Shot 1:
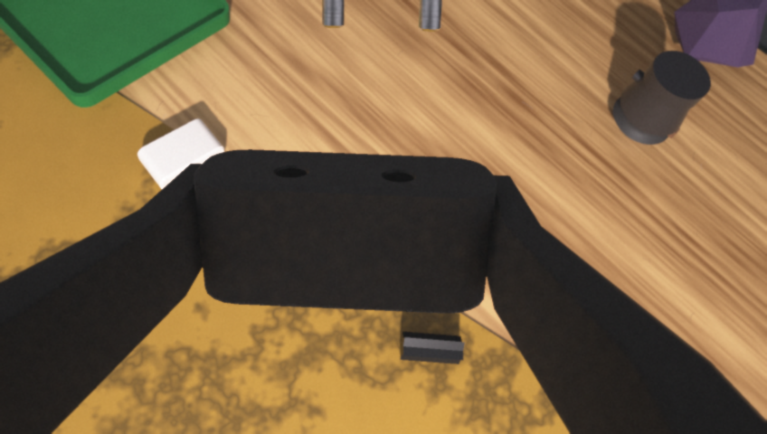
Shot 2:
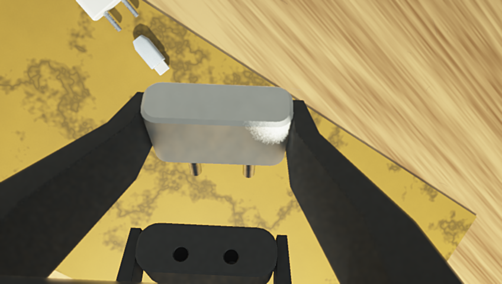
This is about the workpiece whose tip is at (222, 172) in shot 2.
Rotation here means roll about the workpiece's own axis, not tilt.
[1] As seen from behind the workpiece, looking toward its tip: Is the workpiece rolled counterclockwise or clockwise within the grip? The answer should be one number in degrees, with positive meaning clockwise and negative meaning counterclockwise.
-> -1
